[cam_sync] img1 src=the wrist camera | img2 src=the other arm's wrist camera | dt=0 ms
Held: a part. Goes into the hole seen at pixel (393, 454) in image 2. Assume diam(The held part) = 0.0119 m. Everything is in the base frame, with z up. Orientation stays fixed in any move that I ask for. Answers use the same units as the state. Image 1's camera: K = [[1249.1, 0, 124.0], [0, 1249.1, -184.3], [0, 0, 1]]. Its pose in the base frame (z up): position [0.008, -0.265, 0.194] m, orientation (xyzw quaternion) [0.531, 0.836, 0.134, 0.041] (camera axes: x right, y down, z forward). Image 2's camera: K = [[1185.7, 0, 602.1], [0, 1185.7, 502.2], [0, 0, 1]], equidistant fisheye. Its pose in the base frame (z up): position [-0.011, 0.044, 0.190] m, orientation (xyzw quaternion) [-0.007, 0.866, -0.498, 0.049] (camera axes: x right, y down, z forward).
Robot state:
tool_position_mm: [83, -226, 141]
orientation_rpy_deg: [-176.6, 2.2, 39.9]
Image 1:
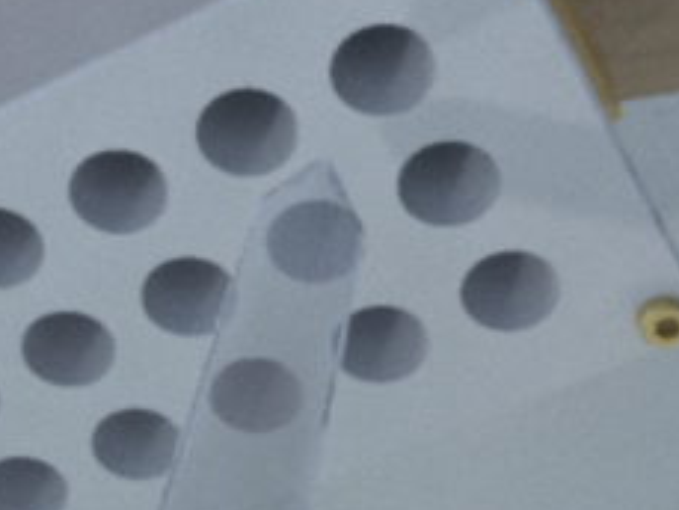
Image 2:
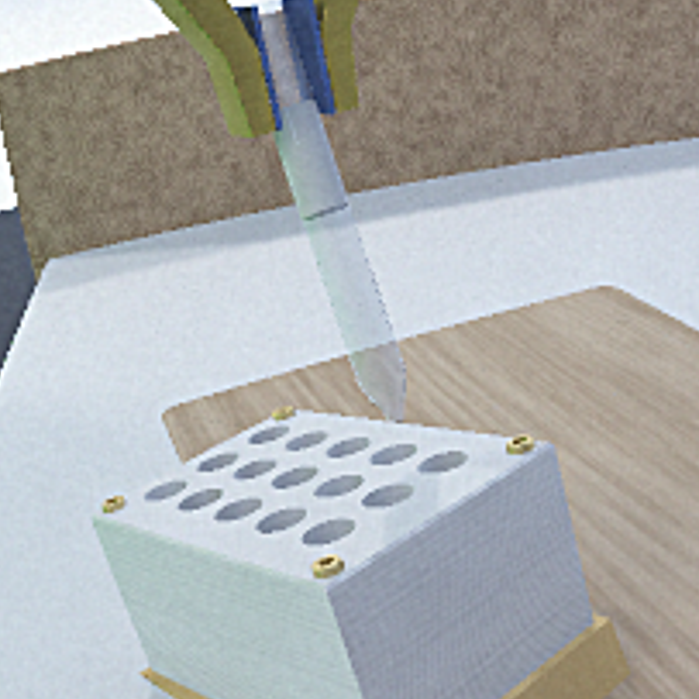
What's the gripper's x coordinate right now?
83 mm
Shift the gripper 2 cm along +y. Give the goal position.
[83, -206, 141]
